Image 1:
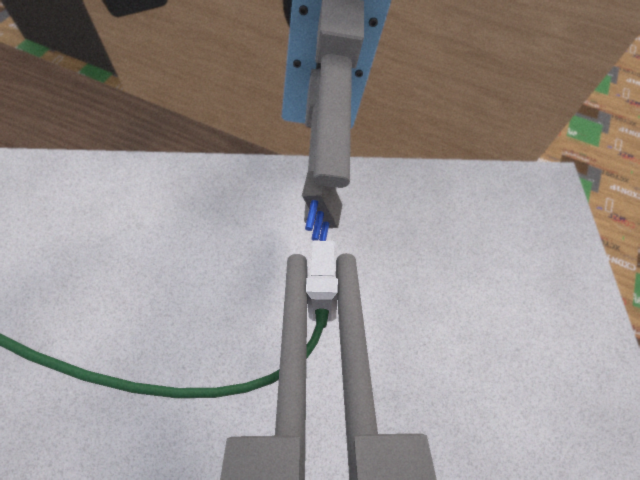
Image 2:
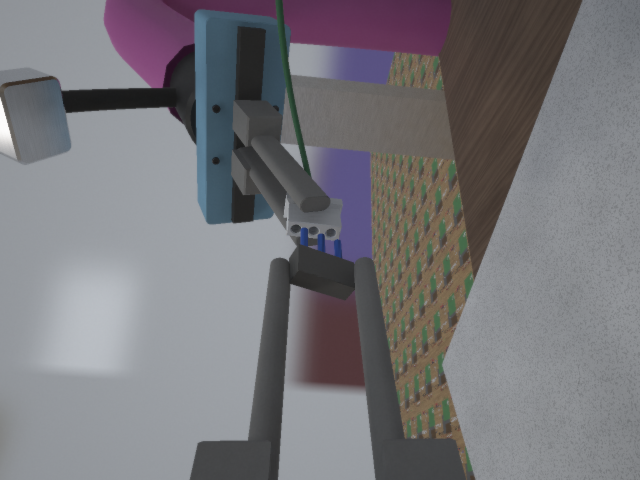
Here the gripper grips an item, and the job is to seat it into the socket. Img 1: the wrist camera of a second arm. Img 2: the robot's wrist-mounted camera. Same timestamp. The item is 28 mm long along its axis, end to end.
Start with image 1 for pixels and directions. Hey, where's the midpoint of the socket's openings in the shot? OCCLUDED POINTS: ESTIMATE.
(323, 255)
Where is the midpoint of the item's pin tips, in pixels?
(314, 239)
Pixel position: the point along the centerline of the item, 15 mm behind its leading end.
(321, 210)
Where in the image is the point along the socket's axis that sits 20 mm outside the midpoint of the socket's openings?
(325, 214)
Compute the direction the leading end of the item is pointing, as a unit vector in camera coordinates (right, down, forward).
[-0.18, 0.85, -0.50]
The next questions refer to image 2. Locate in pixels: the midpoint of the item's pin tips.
(321, 236)
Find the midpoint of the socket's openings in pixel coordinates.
(313, 231)
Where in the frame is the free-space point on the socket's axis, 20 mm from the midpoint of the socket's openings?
(314, 259)
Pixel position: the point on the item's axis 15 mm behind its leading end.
(321, 261)
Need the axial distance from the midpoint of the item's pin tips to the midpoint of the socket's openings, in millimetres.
8.7
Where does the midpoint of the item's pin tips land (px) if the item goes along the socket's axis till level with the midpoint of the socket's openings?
(320, 224)
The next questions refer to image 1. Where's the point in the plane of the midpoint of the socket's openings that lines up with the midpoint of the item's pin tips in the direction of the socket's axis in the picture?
(314, 257)
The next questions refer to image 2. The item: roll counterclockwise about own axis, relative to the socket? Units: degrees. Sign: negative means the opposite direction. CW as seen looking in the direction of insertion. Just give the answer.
-17.4
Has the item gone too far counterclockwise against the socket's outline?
No
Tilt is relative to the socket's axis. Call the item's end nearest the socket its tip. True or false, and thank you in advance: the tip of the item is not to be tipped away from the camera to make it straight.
False
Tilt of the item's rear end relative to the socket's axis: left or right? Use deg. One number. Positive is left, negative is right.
1.1
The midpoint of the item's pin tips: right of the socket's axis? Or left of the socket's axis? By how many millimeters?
3.1 mm right
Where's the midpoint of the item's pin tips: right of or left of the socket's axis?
Right
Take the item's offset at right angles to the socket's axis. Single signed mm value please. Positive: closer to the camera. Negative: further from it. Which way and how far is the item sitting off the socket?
3.5
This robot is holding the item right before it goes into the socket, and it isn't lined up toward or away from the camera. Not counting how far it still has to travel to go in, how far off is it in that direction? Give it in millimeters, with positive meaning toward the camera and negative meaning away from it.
+3.5 mm
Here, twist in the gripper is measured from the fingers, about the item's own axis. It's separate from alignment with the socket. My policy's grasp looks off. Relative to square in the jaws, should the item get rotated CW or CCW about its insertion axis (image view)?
CCW
